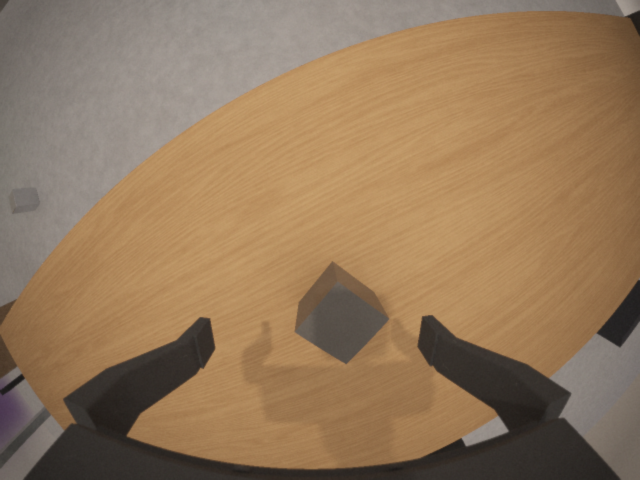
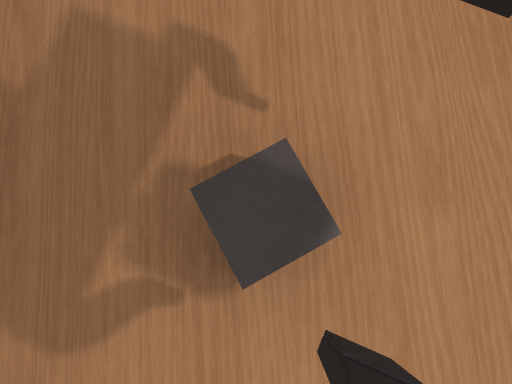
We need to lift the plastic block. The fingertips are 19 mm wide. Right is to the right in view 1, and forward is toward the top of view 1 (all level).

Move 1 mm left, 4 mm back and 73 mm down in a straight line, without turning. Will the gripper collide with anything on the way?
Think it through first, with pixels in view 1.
Path of the gripper's tip: (316, 337) to (314, 292)
Height above the table: 144 mm to 71 mm
Nothing is in the way.
Answer: No
